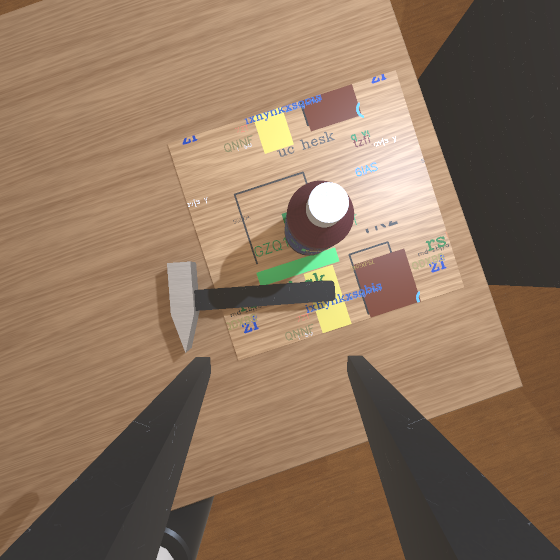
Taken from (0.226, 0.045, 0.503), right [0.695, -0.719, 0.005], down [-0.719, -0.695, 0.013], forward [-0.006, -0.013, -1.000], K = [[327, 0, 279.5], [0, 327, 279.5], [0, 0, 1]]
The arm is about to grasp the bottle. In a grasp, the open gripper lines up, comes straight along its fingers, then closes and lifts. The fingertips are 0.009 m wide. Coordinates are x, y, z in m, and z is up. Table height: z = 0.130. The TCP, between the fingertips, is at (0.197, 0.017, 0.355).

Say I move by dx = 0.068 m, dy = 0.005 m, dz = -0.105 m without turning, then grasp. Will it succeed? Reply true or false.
false

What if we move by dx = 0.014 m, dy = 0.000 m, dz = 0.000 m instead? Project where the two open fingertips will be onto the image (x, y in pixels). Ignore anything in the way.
(231, 342) and (368, 340)

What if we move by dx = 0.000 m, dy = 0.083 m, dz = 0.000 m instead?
(77, 236) and (215, 235)

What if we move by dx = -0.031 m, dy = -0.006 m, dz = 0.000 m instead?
(172, 422) and (309, 420)

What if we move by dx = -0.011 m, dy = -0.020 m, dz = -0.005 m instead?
(226, 407) and (358, 406)

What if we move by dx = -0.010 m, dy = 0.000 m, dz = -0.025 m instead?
(207, 364) and (324, 363)

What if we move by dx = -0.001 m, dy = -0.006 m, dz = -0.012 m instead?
(223, 367) and (349, 366)

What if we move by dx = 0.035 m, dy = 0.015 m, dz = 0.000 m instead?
(240, 285) and (377, 284)

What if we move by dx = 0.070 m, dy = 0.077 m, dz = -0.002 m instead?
(195, 136) and (331, 135)
